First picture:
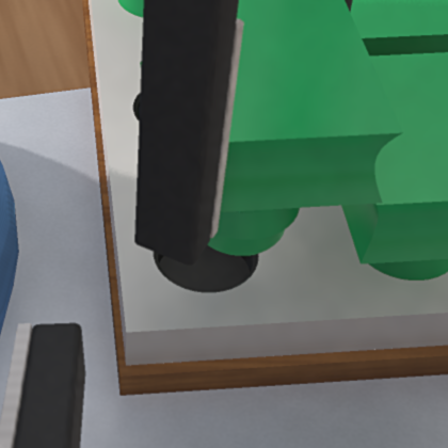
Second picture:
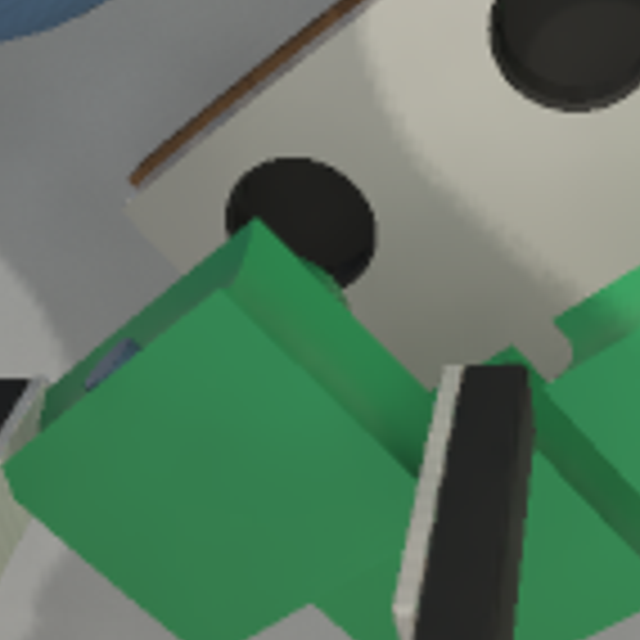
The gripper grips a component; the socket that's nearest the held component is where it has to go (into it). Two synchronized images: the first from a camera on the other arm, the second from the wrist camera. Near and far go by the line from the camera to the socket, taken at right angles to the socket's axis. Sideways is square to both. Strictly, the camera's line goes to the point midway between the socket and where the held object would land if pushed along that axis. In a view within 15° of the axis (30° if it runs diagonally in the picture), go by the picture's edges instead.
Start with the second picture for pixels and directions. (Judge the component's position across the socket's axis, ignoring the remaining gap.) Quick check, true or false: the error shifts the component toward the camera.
False
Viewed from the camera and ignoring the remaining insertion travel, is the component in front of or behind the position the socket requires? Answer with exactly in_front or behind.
behind
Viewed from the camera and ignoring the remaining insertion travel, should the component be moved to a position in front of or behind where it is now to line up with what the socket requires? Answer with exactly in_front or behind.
in_front
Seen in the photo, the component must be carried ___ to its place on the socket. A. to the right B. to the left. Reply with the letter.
B
